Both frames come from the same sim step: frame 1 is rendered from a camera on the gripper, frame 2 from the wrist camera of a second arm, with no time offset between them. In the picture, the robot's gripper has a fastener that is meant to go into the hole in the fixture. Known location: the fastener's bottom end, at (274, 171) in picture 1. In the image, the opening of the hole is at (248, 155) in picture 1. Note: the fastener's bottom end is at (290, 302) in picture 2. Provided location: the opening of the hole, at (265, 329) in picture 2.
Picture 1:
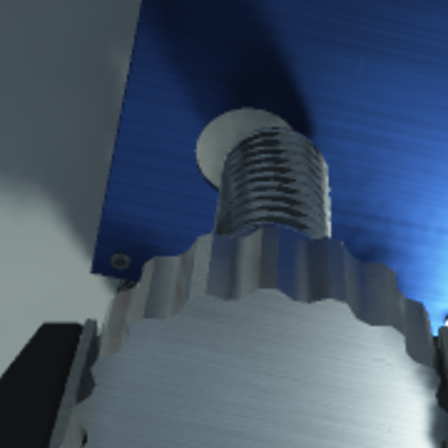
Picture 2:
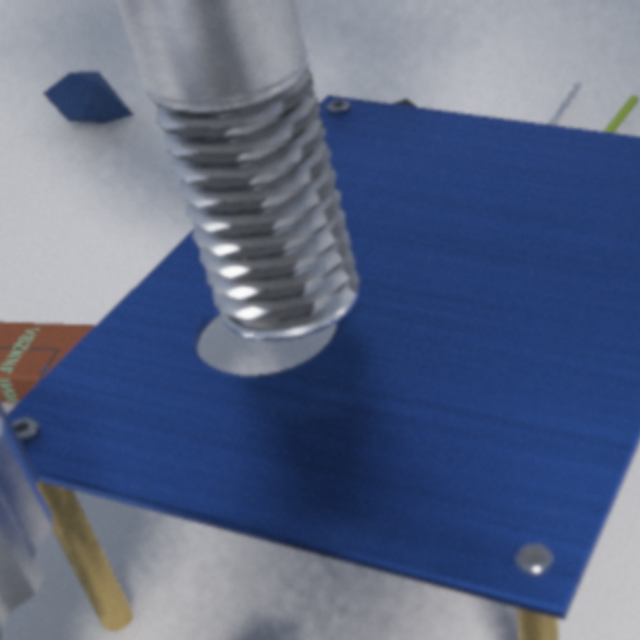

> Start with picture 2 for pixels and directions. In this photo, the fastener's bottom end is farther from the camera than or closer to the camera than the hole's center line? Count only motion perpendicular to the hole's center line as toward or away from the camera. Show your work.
Picture 2: tip at (290, 302), hole at (265, 329)
Picture 1: tip at (274, 171), hole at (248, 155)
Let g be the gap along the axis, d the offset away from picture 2's camera, and s the offset to the right in picture 2
s ≈ 4.3 mm
In picture 2 it looks 2.8 mm out along the axis: 0.81 g + 0.58 d - 0.01 s = 2.8
In picture 1 it looks 3.0 mm out along the axis: 0.5 g - 0.79 d - 0.36 s = 3.0
Solving: g = 5.3 mm, d = -2.4 mm
Answer: closer
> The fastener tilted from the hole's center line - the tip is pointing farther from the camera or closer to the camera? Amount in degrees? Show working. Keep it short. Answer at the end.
If it were straight, the fastener would be seen about 55° from end-on
It's seen about 58° from end-on
Its rear end leans 58 - 55 = 3° farther from the camera, so its tip points closer to the camera
Answer: 3° closer
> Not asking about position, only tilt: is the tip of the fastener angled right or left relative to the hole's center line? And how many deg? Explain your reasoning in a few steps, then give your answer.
Tip at (290, 302)
30 mm back along its center line: (234, 94)
If it were straight, that would be at (241, 97)
The difference has a component of 6.4 px left
At about 8.44 px/mm, that's 6.4 / 8.44 = 0.8 mm
Its rear end leans asin(0.8 / 30) = 2° that way, so its tip points right
Answer: 2° right
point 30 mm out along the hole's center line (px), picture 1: (248, 247)
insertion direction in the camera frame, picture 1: [-0.02, -0.53, 0.85]
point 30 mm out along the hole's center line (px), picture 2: (214, 135)
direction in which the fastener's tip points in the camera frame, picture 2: [0.09, 0.71, 0.69]
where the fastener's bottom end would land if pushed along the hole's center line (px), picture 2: (298, 332)
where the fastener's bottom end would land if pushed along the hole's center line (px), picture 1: (274, 157)
